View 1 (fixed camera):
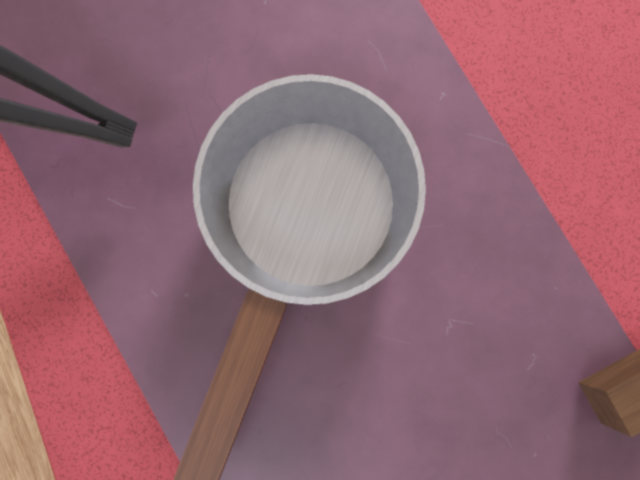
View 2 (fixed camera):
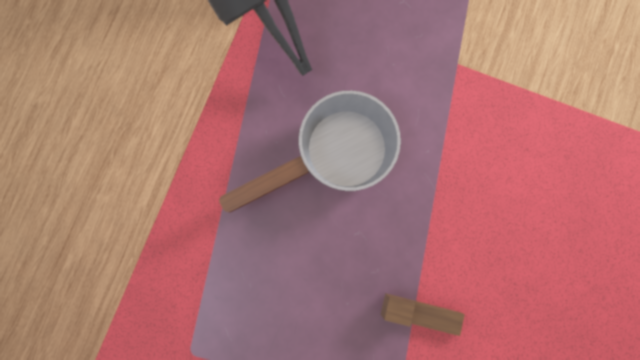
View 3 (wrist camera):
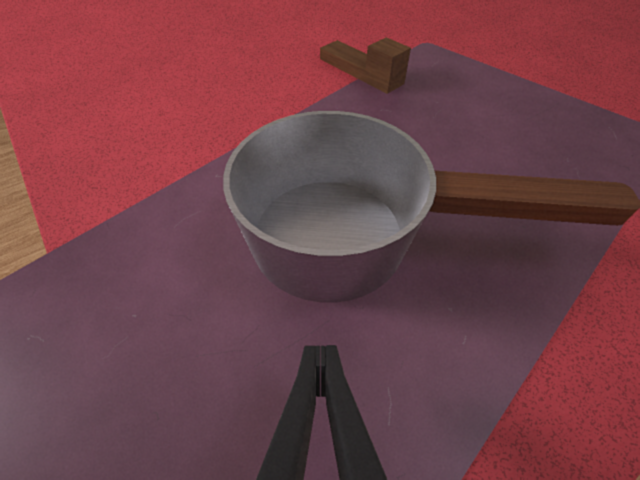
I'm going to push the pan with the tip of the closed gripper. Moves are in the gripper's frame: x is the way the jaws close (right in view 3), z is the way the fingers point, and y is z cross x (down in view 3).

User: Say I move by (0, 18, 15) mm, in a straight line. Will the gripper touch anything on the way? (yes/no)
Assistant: no
